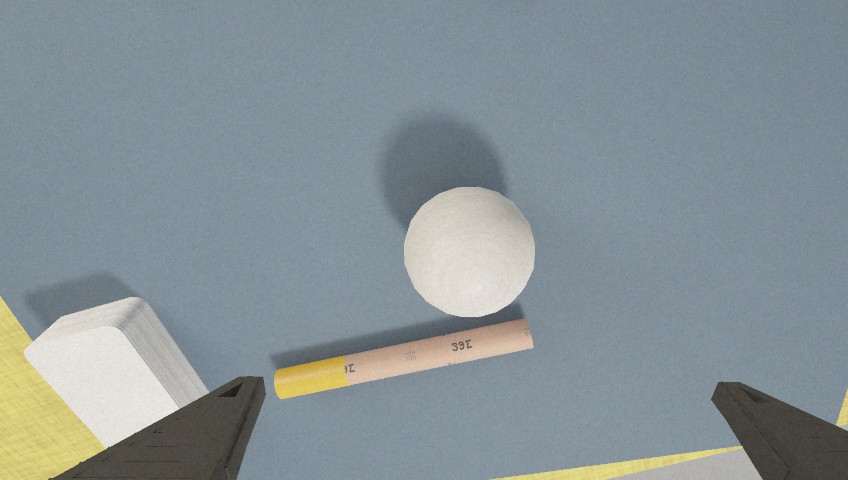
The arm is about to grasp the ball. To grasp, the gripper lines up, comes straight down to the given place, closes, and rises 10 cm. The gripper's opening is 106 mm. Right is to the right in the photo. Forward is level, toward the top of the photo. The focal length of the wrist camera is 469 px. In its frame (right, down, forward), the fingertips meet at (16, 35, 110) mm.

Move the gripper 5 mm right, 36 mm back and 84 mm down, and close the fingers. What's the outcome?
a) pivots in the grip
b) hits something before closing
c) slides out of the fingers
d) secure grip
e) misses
c
